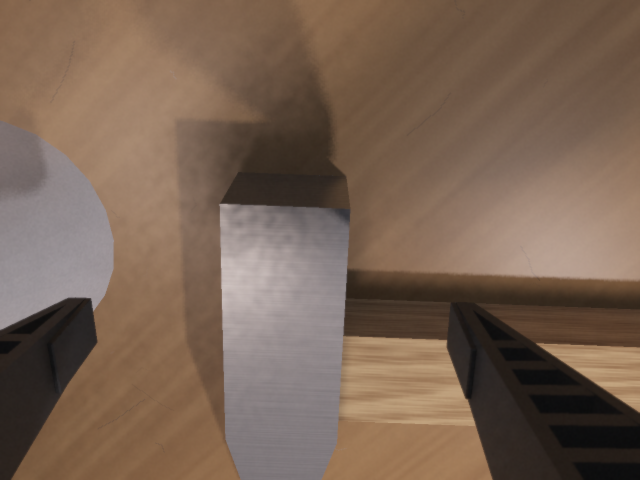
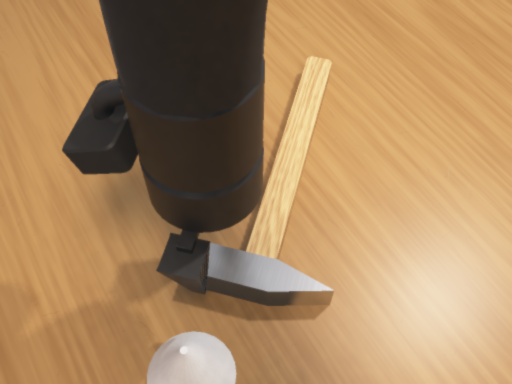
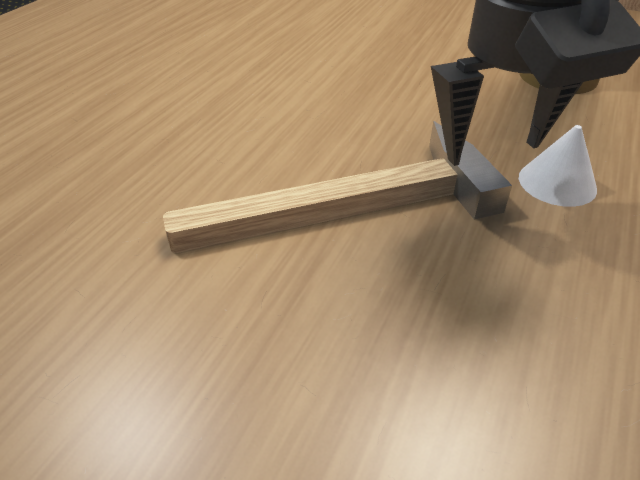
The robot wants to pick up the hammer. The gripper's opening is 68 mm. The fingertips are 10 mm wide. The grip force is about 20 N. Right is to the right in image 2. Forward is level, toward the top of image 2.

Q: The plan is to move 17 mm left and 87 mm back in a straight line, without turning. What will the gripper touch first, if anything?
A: The cone
